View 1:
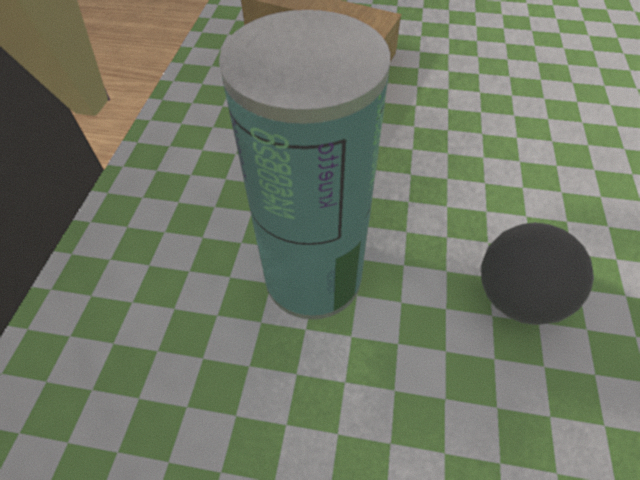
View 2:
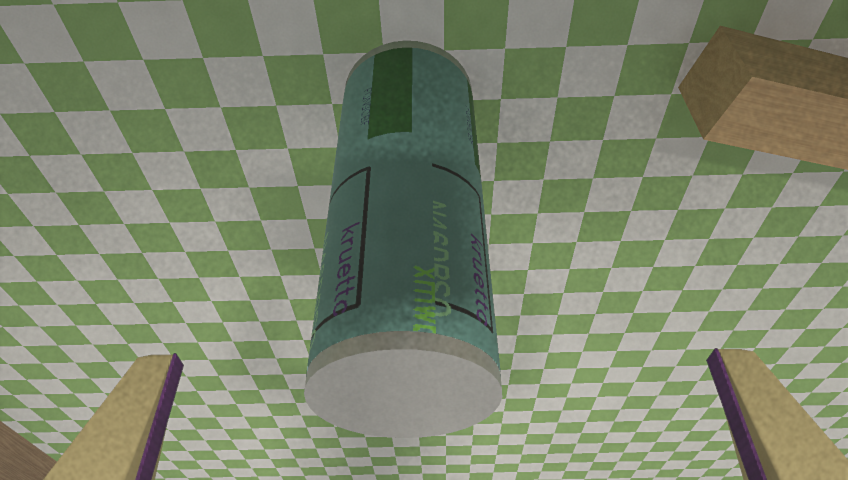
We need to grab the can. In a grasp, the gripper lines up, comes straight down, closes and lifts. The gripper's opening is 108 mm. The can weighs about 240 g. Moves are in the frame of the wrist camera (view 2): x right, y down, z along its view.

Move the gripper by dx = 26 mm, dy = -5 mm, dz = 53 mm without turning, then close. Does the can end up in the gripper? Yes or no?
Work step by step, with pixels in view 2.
Open fingertips: (344, 306) and (711, 302)
Their height above the table: 106 mm
Way in: a finger hits the can at (336, 395).
Answer: No

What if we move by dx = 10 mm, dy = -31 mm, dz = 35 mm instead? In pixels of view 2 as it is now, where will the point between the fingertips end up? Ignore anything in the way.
(476, 213)

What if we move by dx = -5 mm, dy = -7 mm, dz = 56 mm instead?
(422, 296)

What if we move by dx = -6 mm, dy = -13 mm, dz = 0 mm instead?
(417, 294)

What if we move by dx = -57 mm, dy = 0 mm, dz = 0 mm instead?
(168, 356)

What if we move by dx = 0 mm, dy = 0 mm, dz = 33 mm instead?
(440, 331)
